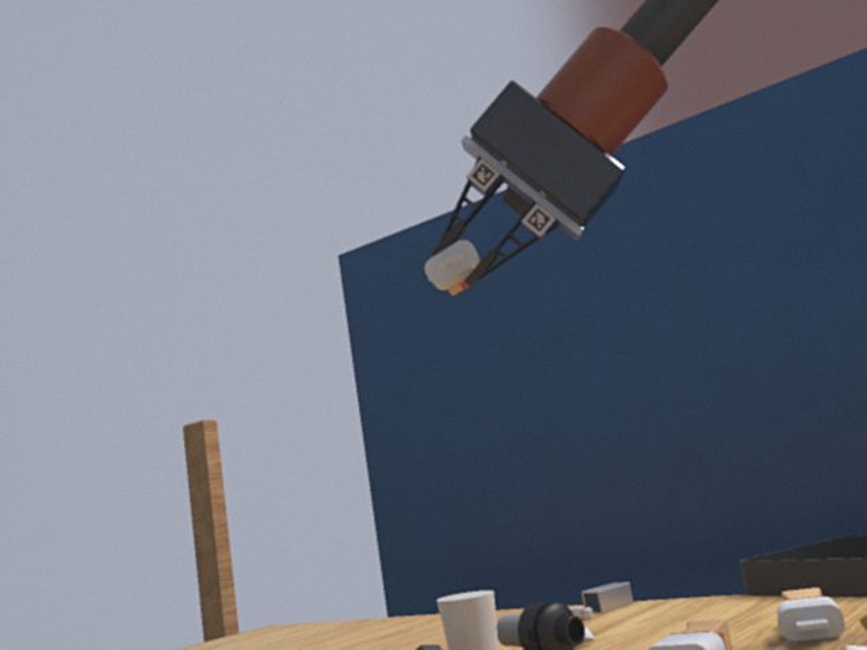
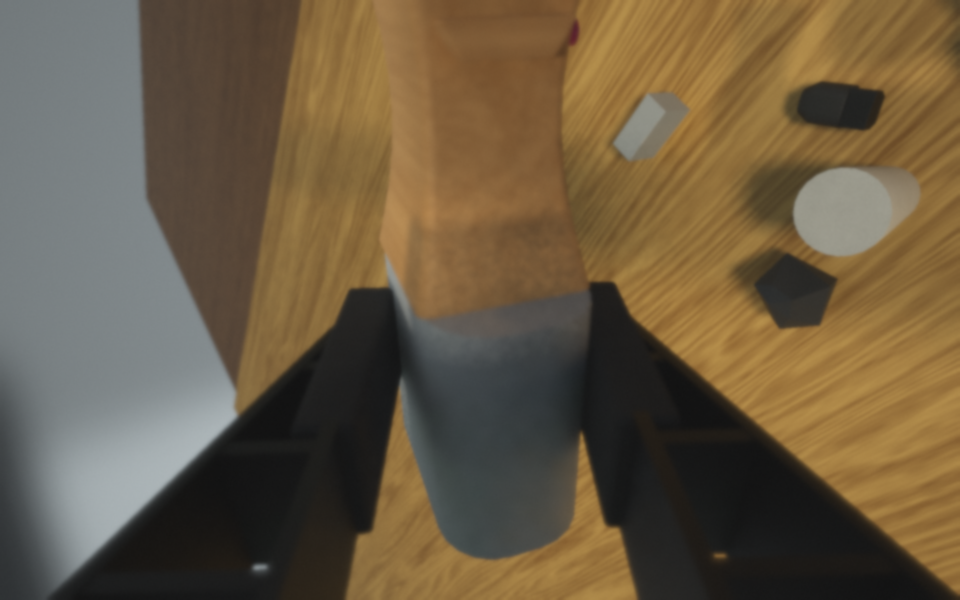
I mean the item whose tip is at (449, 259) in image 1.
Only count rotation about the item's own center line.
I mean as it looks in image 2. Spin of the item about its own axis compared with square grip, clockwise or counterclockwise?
Counterclockwise
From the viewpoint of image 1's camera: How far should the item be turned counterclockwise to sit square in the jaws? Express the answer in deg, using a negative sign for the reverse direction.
+18
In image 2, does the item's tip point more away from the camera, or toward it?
Away
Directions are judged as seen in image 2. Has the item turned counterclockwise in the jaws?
Yes
